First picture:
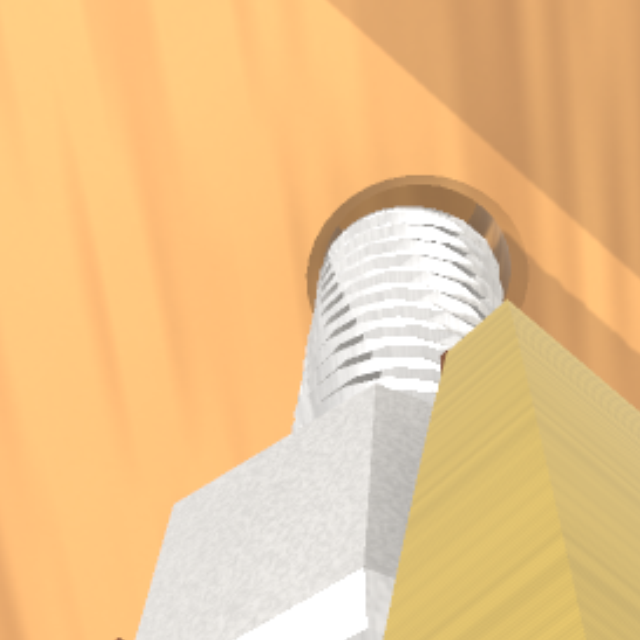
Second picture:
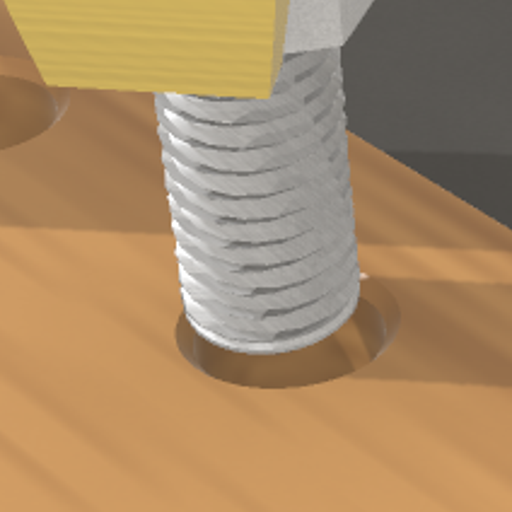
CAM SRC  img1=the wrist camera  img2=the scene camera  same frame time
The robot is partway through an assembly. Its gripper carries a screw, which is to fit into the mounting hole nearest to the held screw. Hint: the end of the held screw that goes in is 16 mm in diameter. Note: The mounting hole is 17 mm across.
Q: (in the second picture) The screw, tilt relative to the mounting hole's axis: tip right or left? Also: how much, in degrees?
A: right, 1.1°
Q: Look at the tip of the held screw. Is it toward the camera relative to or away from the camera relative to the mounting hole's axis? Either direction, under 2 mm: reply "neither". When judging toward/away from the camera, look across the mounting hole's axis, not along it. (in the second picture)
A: neither
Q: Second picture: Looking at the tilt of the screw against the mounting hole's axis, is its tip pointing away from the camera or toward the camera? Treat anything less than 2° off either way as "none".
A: away
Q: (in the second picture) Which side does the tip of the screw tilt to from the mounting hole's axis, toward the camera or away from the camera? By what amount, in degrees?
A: away, 6.9°
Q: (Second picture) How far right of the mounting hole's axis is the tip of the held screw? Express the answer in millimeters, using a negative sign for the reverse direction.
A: -1.2
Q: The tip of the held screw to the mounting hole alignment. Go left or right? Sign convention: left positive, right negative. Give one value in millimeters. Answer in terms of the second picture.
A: -1.2
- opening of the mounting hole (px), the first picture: (418, 279)
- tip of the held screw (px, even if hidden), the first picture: (409, 282)
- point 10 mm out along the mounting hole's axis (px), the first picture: (426, 331)
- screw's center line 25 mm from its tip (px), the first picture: (405, 472)
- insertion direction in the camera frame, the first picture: [-0.08, -0.29, 0.95]
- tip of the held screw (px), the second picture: (272, 299)
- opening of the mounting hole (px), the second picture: (288, 323)
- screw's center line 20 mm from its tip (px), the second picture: (251, 117)
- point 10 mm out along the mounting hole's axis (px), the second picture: (280, 226)
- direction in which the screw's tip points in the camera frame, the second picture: [0.02, 0.82, 0.57]
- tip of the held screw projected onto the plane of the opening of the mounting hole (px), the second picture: (274, 323)
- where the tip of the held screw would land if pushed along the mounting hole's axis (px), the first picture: (407, 271)
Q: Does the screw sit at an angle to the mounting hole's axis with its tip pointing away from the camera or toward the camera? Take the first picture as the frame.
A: toward
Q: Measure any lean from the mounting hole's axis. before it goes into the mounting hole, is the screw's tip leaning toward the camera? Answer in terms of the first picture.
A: yes
